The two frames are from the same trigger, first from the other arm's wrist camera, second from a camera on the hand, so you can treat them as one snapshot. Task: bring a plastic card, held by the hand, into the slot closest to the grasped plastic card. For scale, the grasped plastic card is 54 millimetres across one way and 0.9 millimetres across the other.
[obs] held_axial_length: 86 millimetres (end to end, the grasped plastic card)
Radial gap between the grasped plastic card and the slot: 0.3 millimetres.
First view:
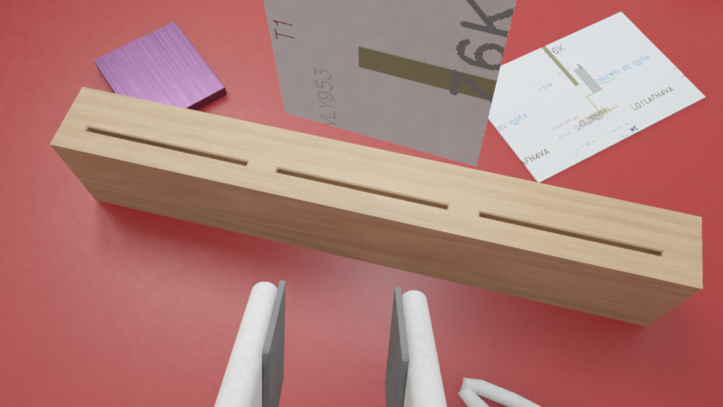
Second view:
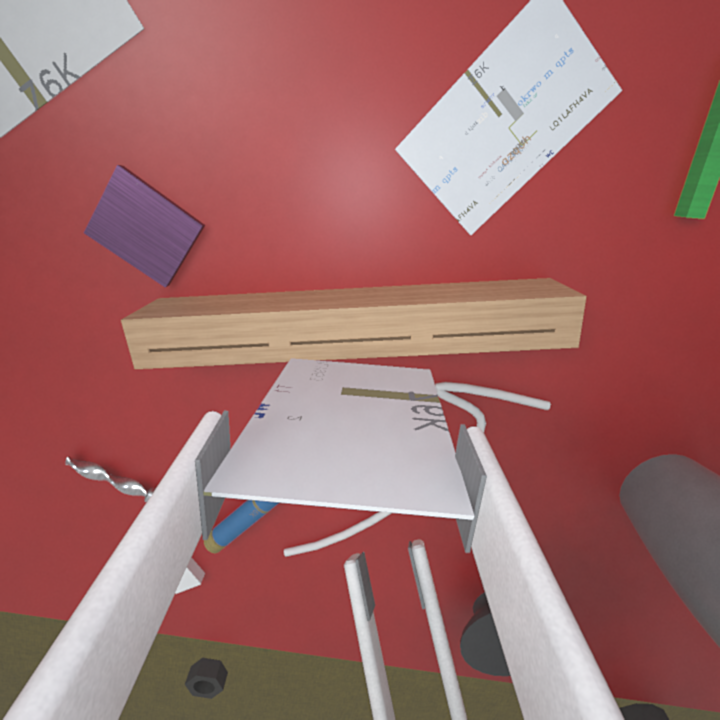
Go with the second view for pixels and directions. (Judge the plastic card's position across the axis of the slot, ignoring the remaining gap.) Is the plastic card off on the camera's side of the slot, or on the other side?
the camera's side

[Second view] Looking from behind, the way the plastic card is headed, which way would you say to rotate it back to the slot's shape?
Counterclockwise.

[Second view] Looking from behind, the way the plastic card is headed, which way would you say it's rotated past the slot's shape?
Clockwise.

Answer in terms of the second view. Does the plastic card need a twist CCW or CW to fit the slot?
It needs a 7° twist CCW.

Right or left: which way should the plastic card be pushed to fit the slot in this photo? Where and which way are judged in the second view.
It should be pushed to the left.

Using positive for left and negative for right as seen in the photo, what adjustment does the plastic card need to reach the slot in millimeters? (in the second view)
+4.3 mm

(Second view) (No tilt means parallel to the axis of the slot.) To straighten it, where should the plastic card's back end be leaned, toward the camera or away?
It should be leaned away from the camera.

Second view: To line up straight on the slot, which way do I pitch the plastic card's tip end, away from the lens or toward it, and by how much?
Toward the lens, 4°

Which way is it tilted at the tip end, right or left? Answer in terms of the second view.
right

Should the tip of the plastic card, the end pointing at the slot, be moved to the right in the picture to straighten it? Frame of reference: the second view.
No

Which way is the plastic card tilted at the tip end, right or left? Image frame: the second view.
Right
